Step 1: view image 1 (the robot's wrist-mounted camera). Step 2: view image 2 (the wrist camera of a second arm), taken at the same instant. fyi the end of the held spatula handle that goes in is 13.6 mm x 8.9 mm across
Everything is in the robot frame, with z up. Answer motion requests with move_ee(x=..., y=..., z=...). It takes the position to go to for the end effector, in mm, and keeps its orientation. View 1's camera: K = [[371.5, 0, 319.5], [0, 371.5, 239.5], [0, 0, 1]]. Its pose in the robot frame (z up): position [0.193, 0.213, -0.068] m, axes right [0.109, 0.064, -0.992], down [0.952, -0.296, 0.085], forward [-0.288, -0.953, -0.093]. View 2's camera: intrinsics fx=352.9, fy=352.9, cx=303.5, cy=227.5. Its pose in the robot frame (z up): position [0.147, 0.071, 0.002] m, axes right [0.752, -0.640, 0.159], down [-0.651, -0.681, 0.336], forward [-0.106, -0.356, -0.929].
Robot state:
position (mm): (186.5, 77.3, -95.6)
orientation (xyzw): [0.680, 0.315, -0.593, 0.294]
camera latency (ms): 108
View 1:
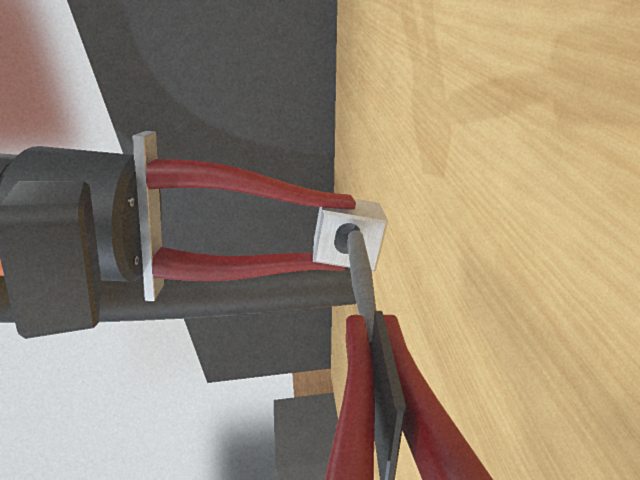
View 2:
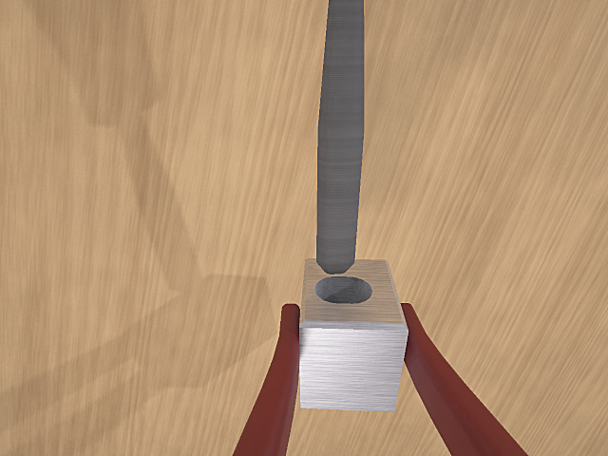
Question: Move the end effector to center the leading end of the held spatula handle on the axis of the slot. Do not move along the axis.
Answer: move_ee(x=188.0, y=75.5, z=-91.7)
